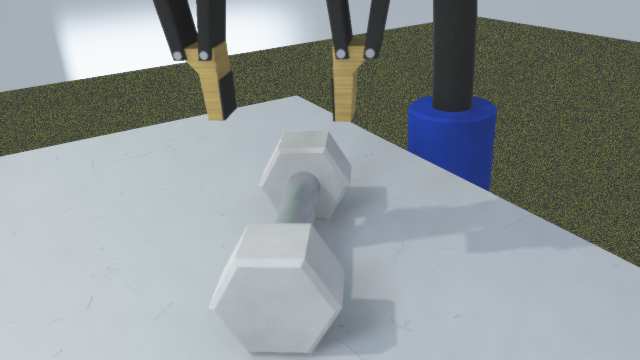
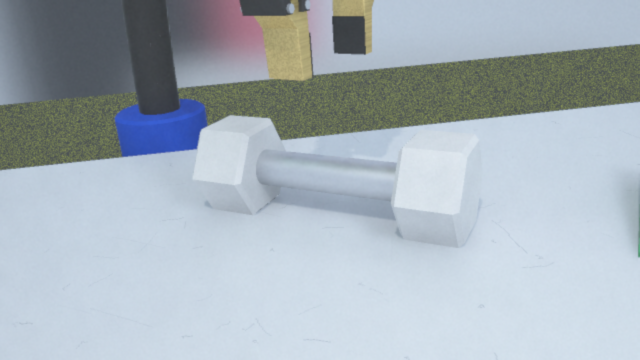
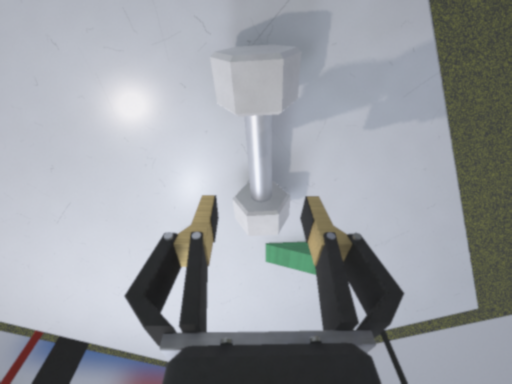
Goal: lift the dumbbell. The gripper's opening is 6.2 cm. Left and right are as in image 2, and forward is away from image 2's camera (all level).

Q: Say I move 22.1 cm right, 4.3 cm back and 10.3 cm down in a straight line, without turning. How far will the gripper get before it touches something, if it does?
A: About 10.2 cm
